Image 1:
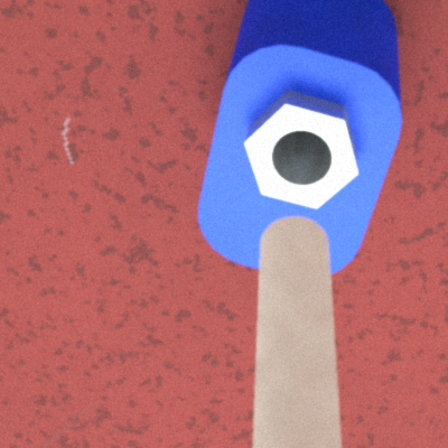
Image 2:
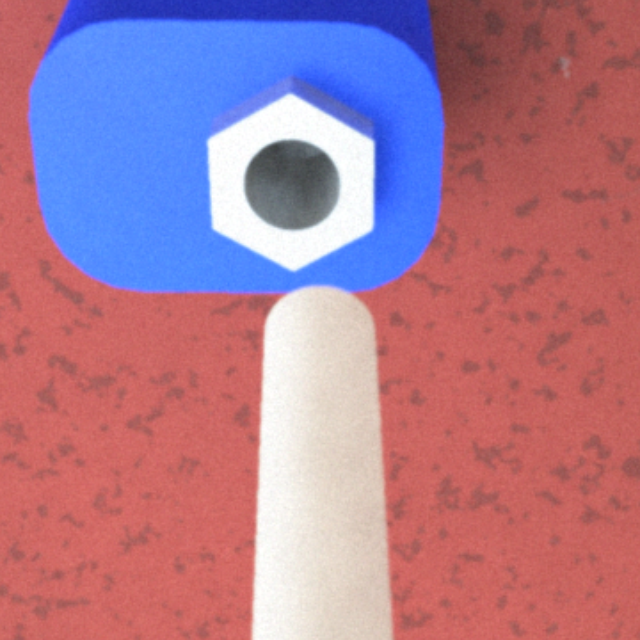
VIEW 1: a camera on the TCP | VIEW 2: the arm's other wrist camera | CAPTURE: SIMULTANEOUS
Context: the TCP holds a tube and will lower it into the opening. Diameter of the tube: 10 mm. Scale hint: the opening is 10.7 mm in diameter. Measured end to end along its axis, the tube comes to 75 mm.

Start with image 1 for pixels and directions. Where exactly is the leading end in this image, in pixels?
x=294, y=245
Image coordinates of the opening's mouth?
x=301, y=158
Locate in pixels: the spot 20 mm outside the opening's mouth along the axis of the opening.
x=295, y=220
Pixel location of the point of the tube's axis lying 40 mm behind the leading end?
x=297, y=440
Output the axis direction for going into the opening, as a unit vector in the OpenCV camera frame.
[0.04, -0.67, 0.75]
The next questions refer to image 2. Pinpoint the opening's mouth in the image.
x=292, y=185
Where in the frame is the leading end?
x=320, y=333
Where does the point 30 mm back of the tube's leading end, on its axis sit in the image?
x=322, y=549
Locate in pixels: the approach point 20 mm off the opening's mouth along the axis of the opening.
x=286, y=271
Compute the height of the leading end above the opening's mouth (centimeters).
3.24 cm
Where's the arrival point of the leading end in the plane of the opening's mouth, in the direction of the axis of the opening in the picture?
x=324, y=184
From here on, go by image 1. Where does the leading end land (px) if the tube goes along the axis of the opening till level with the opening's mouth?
x=305, y=140
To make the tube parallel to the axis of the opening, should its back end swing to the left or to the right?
Left
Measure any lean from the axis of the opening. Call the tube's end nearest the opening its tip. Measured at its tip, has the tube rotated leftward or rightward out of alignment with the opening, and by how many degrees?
Leftward, 4°
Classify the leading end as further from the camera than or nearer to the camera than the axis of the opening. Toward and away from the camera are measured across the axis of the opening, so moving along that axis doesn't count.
Nearer
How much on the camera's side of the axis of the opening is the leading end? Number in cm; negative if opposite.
0.34
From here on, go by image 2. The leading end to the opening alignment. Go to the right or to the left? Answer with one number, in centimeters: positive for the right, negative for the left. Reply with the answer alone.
-0.34
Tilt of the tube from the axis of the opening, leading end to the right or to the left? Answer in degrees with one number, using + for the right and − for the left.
-1
